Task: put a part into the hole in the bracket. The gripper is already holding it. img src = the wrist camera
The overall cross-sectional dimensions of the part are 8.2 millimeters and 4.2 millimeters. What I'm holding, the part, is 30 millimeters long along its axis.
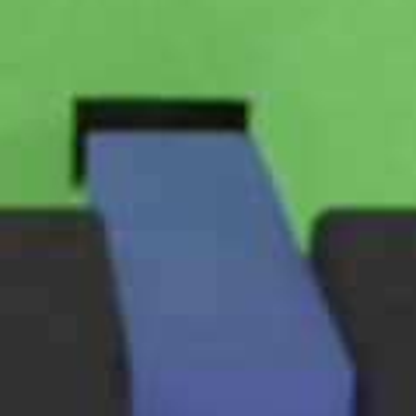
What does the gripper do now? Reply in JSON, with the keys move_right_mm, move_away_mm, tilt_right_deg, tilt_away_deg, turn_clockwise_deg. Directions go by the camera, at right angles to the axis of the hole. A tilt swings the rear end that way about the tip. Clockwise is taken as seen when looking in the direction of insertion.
{"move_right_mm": 0.0, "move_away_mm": 0.0, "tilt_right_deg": 0, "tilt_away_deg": -1, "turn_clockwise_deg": 0}
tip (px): [169, 173]
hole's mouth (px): [162, 148]
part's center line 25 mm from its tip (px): [226, 371]
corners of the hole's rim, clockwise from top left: [73, 98], [253, 100], [250, 197], [71, 195]
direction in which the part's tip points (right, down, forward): [0.02, -0.24, 0.97]
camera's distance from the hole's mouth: 12.7 cm
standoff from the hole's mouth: 4.5 mm
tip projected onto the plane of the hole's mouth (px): [161, 147]
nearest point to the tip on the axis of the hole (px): [169, 174]
